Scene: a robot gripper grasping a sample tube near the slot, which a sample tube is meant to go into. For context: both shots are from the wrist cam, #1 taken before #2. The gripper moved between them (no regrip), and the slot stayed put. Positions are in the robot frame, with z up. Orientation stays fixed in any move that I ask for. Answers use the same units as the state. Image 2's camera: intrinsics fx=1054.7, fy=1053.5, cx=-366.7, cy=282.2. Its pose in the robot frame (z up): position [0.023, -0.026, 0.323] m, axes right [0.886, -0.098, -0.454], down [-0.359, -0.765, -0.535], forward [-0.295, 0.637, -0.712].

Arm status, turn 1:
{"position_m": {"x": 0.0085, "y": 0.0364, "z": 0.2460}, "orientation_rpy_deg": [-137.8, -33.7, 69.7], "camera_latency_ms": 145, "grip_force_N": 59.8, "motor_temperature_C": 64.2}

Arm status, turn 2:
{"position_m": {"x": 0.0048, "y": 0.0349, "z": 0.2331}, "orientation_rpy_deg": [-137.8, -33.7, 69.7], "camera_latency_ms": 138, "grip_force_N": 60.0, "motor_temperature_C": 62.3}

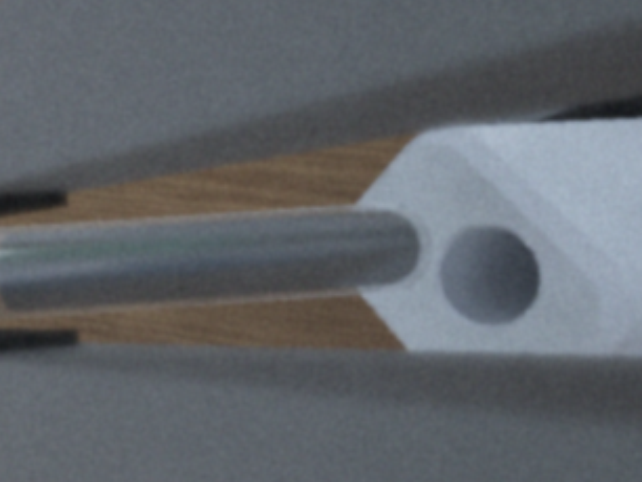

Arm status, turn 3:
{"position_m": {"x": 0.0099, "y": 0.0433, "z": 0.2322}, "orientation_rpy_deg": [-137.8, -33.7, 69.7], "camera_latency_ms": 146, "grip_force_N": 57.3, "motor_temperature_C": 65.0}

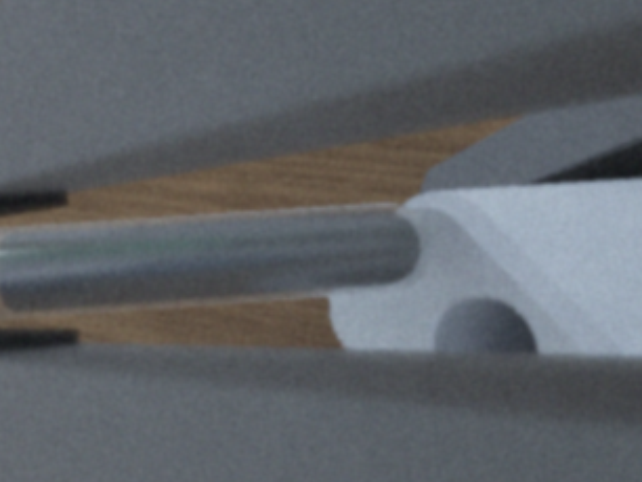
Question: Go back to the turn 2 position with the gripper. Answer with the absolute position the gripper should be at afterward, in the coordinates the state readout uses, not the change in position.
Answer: {"x": 0.0048, "y": 0.0349, "z": 0.2331}
